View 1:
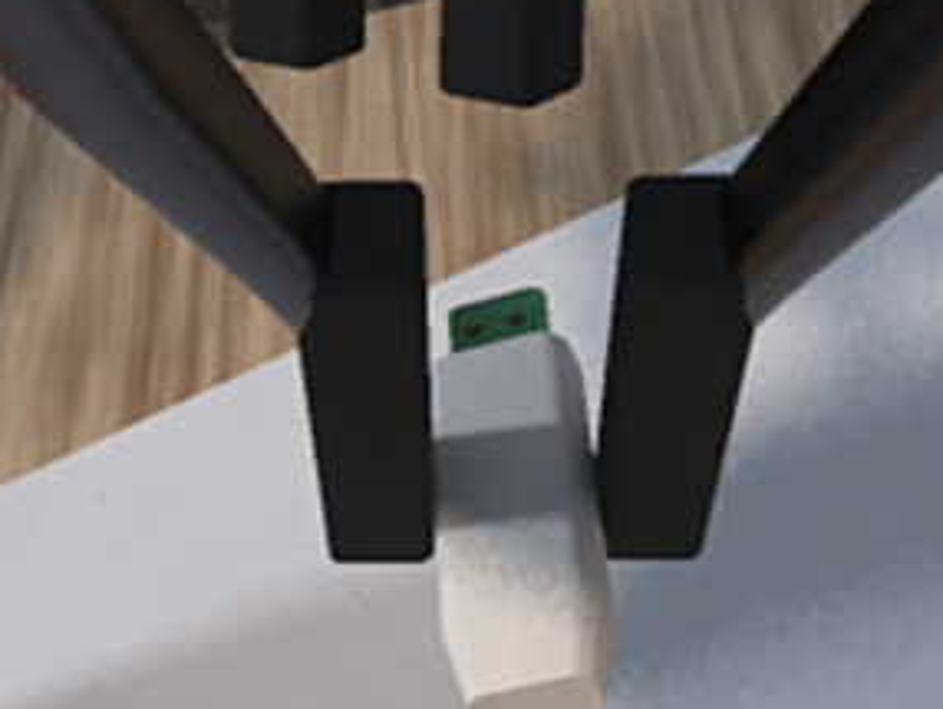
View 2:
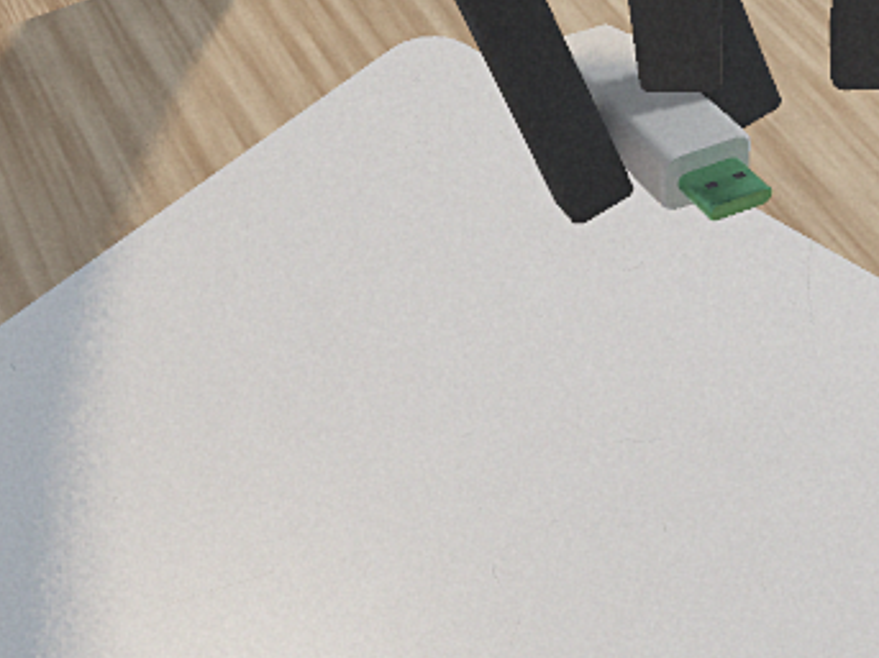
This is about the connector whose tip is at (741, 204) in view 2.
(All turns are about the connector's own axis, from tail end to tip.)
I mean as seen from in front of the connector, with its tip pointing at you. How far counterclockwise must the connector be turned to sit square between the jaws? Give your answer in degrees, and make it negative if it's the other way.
18
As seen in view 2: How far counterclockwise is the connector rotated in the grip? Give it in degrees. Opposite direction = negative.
-18
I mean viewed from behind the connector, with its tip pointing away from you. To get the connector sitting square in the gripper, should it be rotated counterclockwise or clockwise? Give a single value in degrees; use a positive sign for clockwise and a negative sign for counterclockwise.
18
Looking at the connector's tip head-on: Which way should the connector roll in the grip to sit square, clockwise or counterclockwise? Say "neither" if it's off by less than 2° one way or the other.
Counterclockwise
